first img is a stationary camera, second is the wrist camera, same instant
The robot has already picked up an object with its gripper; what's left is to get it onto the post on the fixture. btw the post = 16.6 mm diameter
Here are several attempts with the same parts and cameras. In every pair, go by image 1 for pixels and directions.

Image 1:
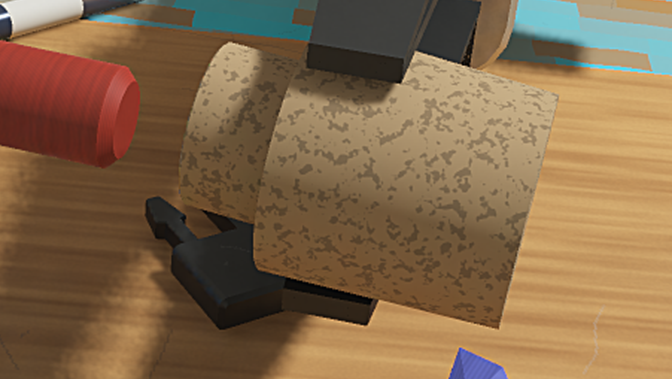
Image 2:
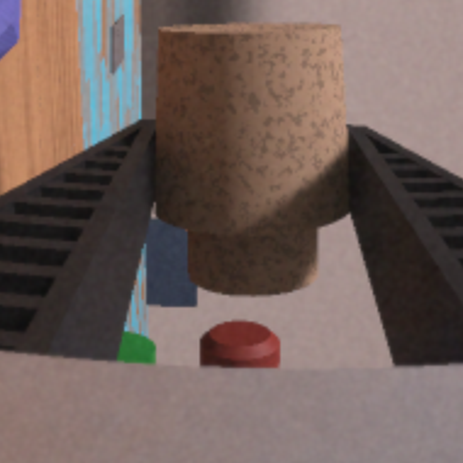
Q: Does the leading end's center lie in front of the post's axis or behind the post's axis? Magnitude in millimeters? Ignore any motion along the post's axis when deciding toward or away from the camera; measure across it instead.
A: in front, 1 mm
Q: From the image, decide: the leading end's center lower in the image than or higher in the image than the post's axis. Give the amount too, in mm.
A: higher, 2 mm
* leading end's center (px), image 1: (208, 123)
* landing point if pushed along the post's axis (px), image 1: (127, 106)
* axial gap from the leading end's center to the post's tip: 13 mm

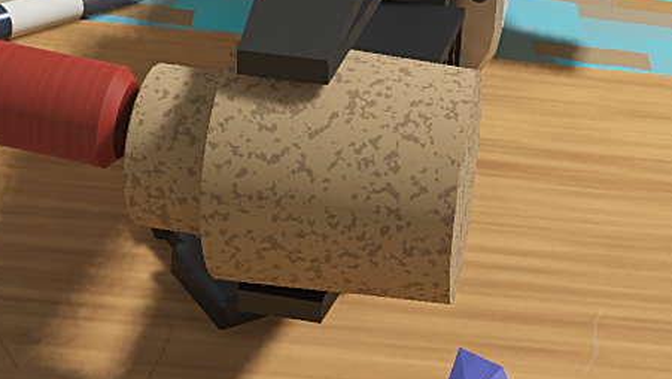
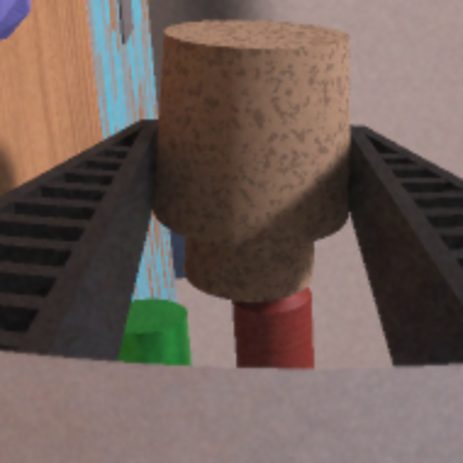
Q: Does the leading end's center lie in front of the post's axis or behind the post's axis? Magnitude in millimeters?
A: behind, 4 mm
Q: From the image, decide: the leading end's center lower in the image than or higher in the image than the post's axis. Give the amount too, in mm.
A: lower, 3 mm
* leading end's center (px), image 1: (150, 144)
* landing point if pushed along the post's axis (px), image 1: (128, 139)
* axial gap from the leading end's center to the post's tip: 4 mm

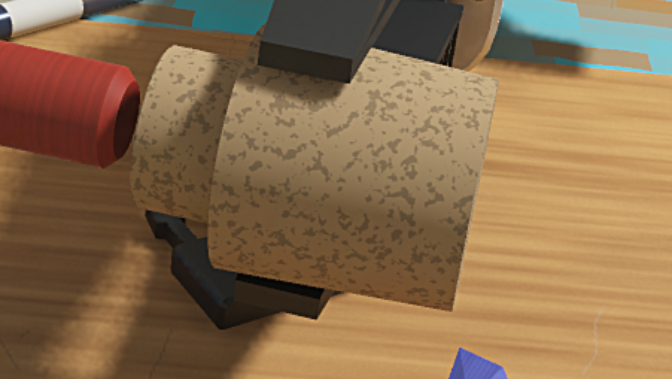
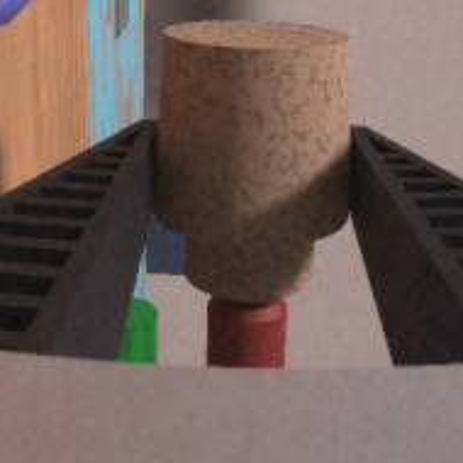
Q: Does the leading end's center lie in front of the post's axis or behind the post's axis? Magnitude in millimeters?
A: 0 mm
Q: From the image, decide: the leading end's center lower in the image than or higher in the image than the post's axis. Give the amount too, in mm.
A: 0 mm
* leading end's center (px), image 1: (157, 126)
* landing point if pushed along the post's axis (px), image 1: (126, 119)
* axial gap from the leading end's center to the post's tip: 5 mm

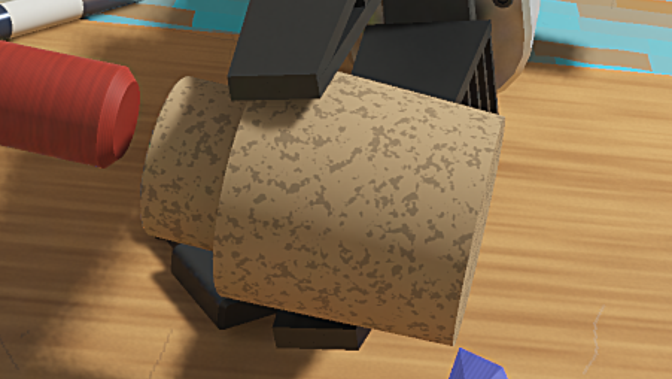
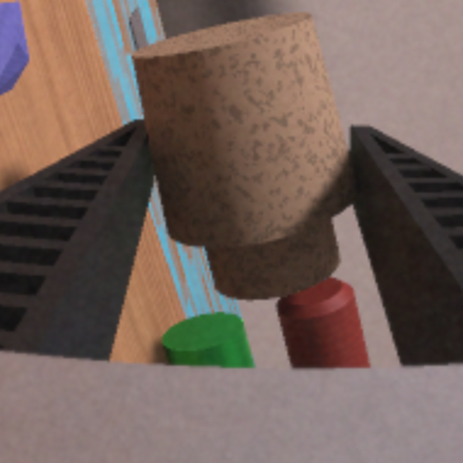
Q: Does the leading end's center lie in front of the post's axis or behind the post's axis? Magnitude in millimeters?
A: behind, 5 mm
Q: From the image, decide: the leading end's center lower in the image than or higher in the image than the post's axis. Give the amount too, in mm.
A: lower, 4 mm
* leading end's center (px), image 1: (169, 155)
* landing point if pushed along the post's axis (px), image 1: (129, 146)
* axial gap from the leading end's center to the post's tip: 7 mm

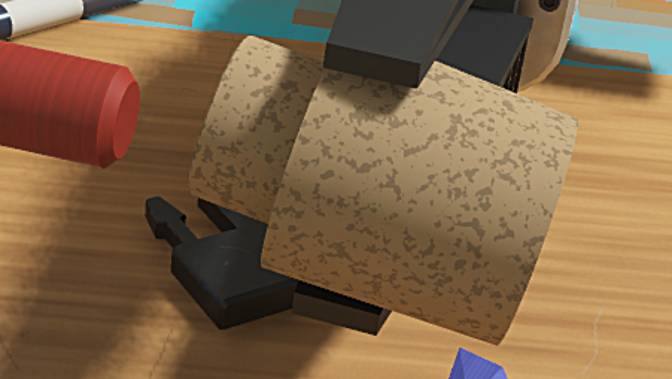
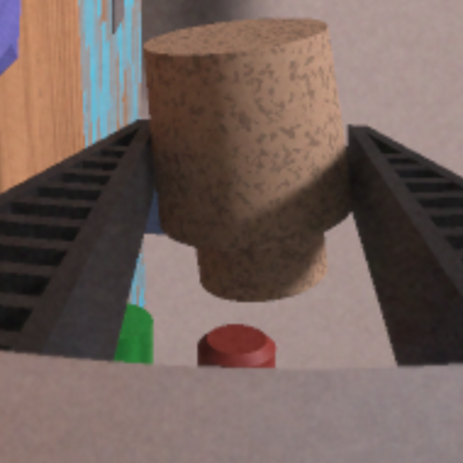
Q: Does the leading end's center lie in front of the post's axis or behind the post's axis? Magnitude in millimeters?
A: in front, 3 mm
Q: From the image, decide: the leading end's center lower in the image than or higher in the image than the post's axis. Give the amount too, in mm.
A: higher, 4 mm
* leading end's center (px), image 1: (221, 114)
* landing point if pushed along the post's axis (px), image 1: (126, 94)
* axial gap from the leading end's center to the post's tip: 15 mm

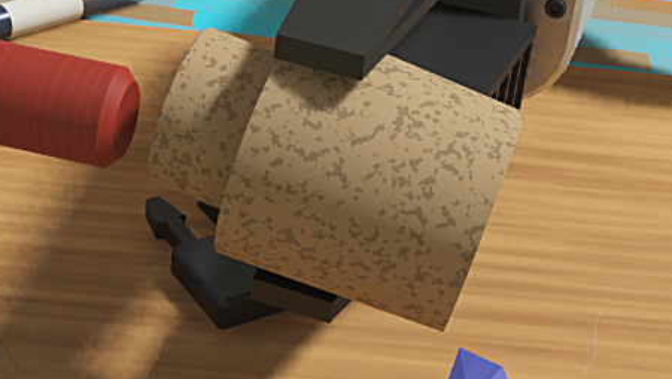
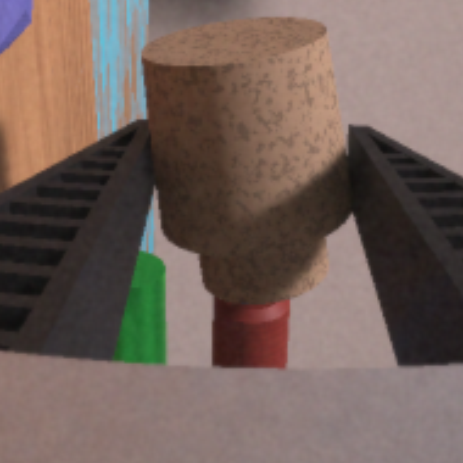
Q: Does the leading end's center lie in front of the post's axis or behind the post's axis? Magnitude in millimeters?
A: behind, 2 mm
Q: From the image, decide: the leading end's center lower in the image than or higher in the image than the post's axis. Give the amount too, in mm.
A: higher, 4 mm
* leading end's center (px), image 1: (181, 104)
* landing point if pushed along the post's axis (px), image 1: (135, 94)
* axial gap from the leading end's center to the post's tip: 8 mm
